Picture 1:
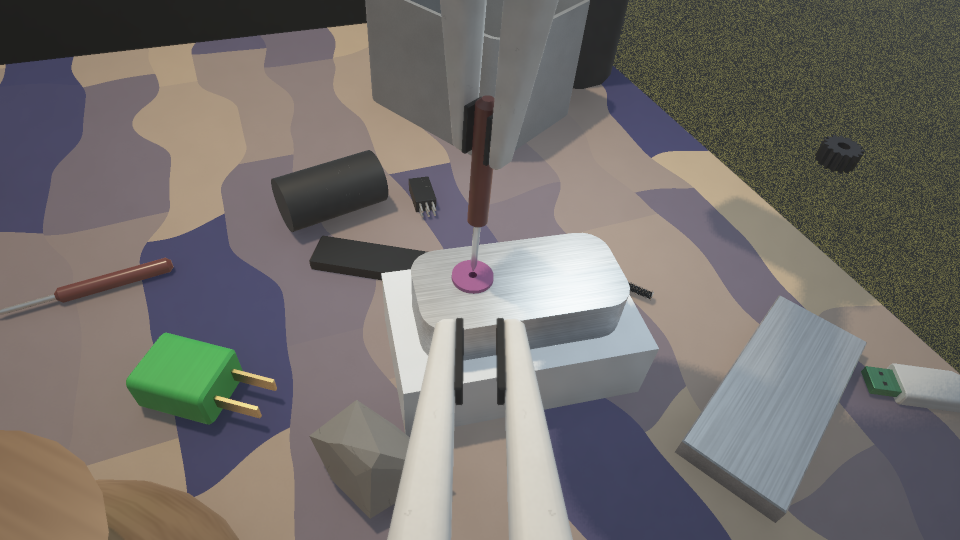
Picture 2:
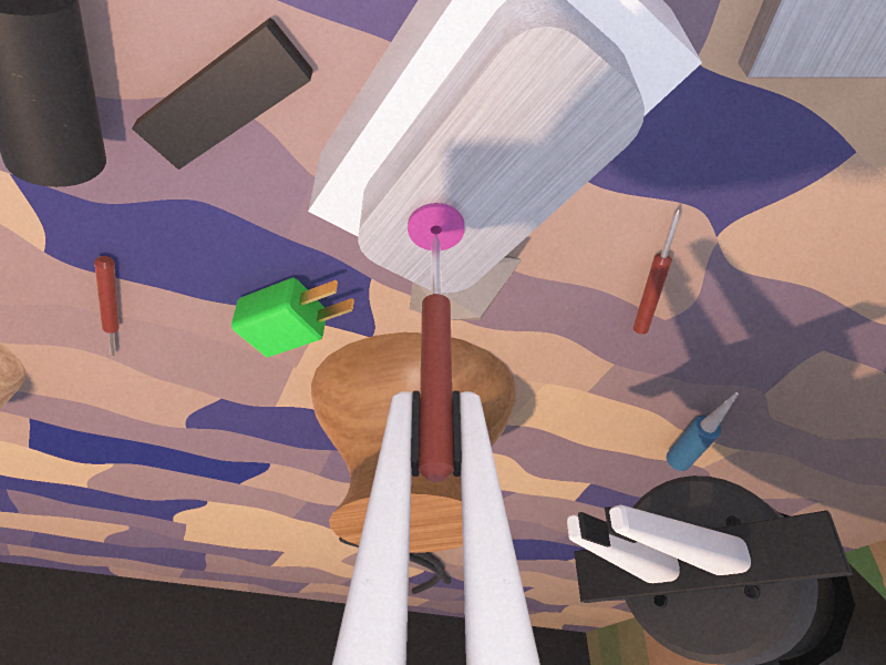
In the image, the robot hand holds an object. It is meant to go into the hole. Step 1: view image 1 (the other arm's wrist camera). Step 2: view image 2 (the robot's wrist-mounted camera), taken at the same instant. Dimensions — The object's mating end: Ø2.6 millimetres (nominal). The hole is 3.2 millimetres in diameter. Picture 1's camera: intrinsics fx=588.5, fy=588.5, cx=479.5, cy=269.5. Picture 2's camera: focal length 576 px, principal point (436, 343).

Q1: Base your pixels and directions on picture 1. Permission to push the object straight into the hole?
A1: Yes. It's lined up and straight, so push it straight in.
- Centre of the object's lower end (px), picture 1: (473, 271)
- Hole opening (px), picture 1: (472, 274)
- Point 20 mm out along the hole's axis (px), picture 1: (476, 236)
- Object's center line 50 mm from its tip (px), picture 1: (482, 163)
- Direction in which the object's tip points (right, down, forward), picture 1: [-0.07, 0.69, 0.72]
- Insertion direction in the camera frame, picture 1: [-0.07, 0.69, 0.72]
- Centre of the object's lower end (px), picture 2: (436, 234)
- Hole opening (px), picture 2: (436, 229)
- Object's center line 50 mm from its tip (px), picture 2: (436, 384)
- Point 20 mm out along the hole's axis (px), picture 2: (436, 281)
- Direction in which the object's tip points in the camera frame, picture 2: [0.00, -0.79, 0.61]
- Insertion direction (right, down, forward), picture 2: [0.00, -0.79, 0.61]
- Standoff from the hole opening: 2 mm
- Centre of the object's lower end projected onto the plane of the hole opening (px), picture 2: (436, 229)
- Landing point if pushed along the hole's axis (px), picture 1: (472, 274)
